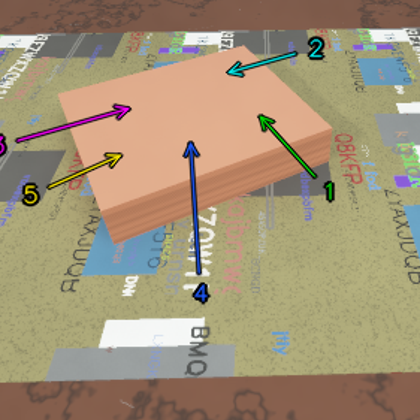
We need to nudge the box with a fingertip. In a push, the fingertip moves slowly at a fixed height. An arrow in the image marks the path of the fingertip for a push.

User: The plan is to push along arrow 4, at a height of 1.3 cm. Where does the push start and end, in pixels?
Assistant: From (199, 273) to (190, 143)

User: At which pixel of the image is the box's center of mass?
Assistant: (190, 126)

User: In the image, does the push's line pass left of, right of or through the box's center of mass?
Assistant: Through it

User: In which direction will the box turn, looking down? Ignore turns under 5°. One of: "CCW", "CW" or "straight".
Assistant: straight
